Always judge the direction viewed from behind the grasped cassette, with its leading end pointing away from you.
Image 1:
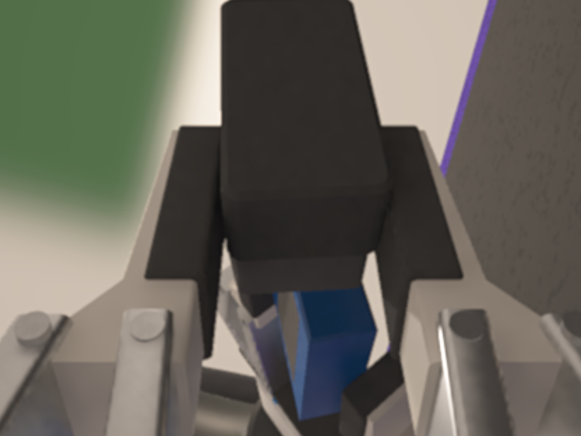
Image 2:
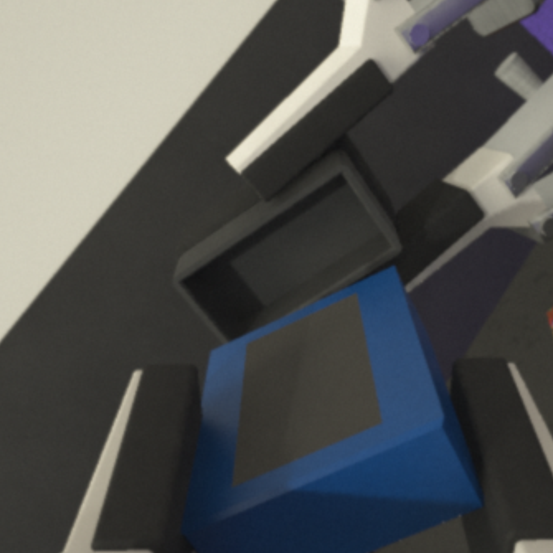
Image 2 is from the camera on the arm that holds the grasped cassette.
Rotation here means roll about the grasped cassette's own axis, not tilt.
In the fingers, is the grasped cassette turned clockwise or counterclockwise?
Counterclockwise

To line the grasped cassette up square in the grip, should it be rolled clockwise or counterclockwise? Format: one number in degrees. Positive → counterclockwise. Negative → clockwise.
-26
